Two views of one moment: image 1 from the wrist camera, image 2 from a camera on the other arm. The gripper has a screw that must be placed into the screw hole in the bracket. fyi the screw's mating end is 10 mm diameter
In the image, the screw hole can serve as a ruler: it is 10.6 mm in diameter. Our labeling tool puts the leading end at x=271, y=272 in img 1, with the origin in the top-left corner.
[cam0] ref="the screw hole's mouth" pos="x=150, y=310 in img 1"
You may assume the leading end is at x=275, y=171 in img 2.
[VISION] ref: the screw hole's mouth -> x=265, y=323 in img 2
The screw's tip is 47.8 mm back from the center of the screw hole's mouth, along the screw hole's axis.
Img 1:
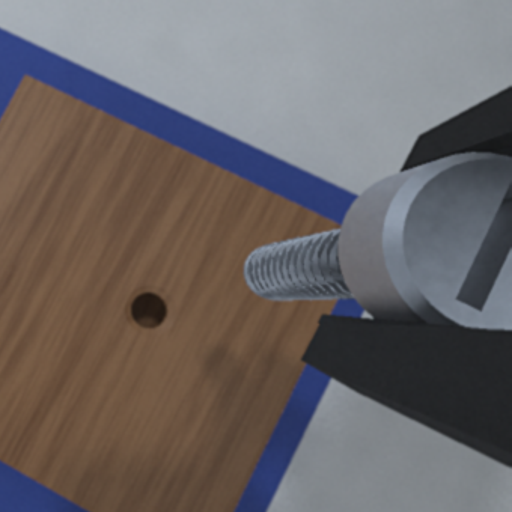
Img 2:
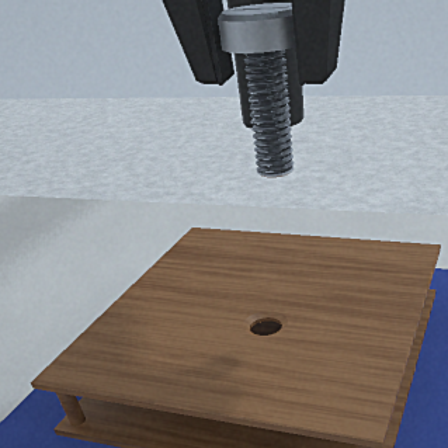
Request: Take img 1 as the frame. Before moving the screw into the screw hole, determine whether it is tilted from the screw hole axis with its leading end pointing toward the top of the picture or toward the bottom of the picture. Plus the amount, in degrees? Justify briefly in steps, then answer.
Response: Leading end at x=271, y=272
30 mm back along its center line: x=450, y=250
If it were straight, that would be at x=450, y=250
The difference has a component of 0.0 px toward the bottom of the picture
At about 9.5 px/mm, that's 0.0 / 9.5 = 0.0 mm
Its tail end leans asin(0.0 / 30) = 0° that way
Answer: 0°

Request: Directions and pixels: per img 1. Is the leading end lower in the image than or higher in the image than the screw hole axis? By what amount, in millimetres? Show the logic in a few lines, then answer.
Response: Leading end at x=271, y=272, screw hole at x=150, y=310
Gap along the axis ≈ 47.8 mm
Pushed straight in, it lands at x=166, y=284
Its miss has a component of 24.7 px toward the top of the picture
Scale that way ≈ 3.48 px/mm
Offset = 24.7 / 3.48 = 7.1 mm
Answer: 7.1 mm higher

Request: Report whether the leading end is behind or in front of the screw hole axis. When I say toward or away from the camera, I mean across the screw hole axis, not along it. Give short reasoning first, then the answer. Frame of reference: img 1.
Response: Img 1: leading end at x=271, y=272, screw hole at x=150, y=310
Img 2: leading end at x=275, y=171, screw hole at x=265, y=323
Let g be the gap along the axis, d the offset away from img 1's camera, and s the offset downward in img 1
s ≈ -7.1 mm
In img 1 it looks 19.6 mm out along the axis: 0.32 g + 0.94 d + 0.08 s = 19.6
In img 2 it looks 38.2 mm out along the axis: 0.85 g - 0.53 d - 0.06 s = 38.2
Solving: g = 47.7 mm, d = 5.2 mm
Answer: behind
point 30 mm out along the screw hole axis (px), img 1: x=198, y=312
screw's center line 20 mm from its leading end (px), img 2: x=267, y=83
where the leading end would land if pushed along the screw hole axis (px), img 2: x=290, y=327
